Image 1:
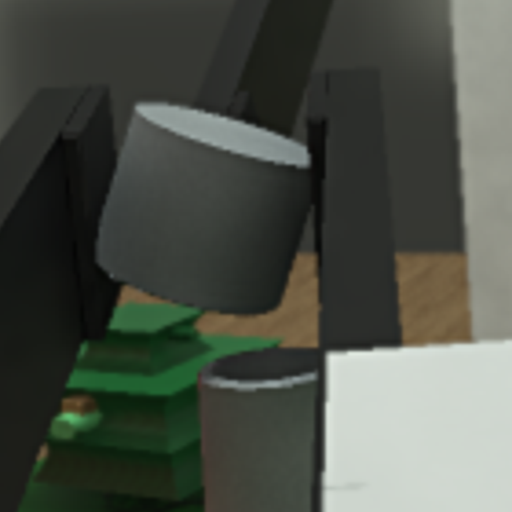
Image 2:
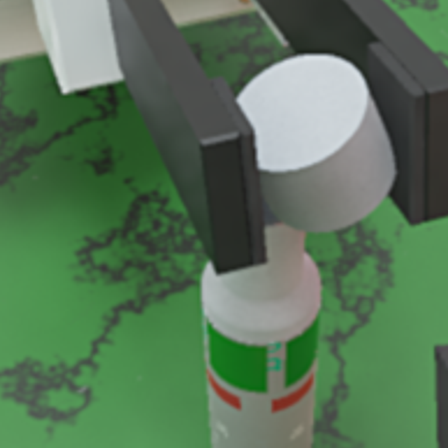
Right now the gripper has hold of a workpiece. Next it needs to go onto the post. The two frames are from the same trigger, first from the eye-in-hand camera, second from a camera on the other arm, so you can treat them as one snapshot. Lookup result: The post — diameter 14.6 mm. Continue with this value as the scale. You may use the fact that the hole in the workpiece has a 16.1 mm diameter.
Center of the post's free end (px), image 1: [270, 364]
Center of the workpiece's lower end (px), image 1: [186, 278]
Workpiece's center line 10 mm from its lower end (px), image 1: [214, 187]
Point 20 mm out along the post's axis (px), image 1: [258, 164]
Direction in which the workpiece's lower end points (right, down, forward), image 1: [-0.29, 0.96, -0.01]
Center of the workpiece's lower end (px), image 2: [330, 176]
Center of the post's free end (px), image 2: [261, 192]
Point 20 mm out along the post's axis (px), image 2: [260, 100]
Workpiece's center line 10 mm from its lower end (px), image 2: [309, 136]
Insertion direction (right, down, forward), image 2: [-0.01, 0.62, 0.78]
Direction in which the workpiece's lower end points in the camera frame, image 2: [0.33, 0.53, 0.78]
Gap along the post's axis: 8 mm
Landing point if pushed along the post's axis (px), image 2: [328, 210]
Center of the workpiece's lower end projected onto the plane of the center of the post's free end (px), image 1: [190, 353]

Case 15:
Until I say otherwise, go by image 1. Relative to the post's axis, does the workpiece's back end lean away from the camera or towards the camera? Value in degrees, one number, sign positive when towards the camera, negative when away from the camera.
+5

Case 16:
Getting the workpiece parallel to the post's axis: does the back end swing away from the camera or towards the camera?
Away

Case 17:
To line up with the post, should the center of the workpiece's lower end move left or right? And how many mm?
8 mm right

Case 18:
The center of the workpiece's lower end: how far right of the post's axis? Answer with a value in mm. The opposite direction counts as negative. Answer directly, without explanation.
-8

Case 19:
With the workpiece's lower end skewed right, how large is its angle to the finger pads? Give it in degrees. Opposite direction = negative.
-21

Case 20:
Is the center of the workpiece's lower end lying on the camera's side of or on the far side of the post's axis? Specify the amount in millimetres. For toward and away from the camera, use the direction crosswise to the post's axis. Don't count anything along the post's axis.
8 mm to the far side

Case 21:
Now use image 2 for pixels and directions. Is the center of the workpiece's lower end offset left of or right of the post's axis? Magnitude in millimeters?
11 mm right

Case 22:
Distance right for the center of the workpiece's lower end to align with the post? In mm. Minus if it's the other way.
-11
